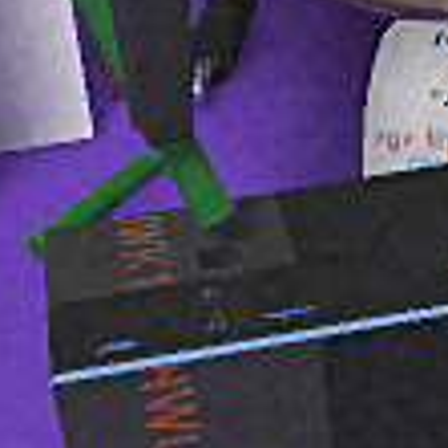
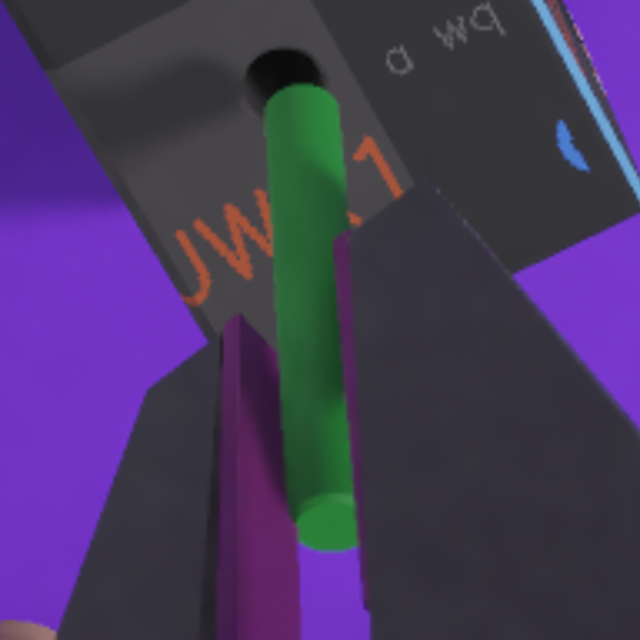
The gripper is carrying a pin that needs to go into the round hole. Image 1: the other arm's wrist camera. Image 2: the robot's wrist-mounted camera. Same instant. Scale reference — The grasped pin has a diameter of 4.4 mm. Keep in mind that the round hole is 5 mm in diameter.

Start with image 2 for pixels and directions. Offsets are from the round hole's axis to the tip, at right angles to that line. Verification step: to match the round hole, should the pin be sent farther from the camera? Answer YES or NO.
YES
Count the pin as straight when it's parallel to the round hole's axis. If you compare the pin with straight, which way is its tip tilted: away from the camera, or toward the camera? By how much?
Toward the camera, 20.4 degrees
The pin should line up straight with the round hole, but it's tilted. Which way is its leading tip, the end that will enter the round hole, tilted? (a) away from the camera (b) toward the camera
b
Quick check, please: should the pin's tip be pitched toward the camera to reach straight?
No
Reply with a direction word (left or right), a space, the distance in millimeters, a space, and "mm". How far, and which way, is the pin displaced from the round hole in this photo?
right 1.1 mm
